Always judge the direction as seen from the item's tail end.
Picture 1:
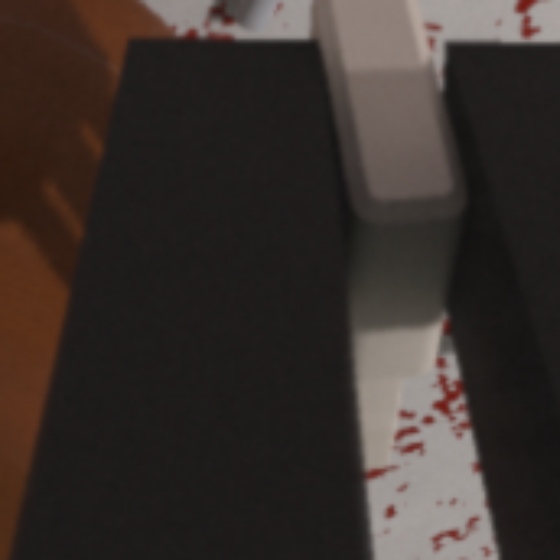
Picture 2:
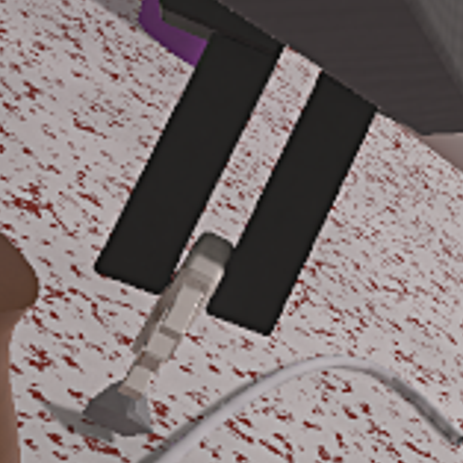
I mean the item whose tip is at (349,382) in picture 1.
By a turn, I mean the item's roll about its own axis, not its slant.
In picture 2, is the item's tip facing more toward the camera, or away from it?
Toward
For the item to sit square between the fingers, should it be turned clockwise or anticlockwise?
Clockwise
